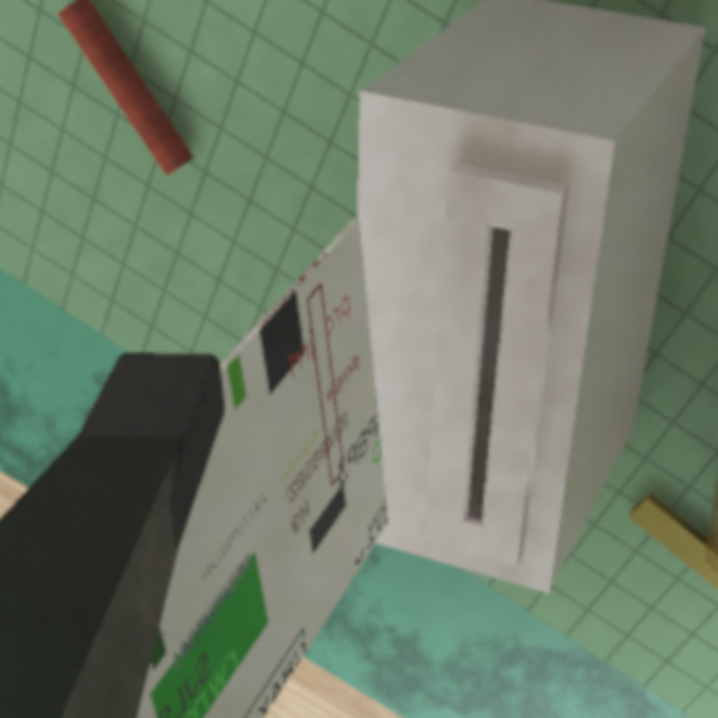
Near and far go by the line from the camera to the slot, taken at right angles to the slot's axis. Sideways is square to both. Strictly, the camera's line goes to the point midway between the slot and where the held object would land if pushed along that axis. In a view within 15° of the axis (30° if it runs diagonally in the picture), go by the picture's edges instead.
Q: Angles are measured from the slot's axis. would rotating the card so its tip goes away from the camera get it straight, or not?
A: yes
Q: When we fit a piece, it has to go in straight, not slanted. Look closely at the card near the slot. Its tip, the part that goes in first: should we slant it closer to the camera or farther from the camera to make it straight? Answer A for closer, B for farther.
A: B
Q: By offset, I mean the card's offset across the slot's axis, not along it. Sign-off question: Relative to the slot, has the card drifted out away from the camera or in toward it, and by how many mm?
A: In toward the camera, 4.0 mm
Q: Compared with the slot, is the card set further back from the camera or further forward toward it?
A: Further forward
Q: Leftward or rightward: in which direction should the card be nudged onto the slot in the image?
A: Rightward
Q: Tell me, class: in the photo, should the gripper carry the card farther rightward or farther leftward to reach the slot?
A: It should carry it farther rightward.
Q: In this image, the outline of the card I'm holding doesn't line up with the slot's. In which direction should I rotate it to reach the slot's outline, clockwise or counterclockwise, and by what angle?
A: Clockwise, 4.4°.
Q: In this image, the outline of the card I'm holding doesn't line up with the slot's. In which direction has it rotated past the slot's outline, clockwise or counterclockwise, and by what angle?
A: Counterclockwise, 4.4°.
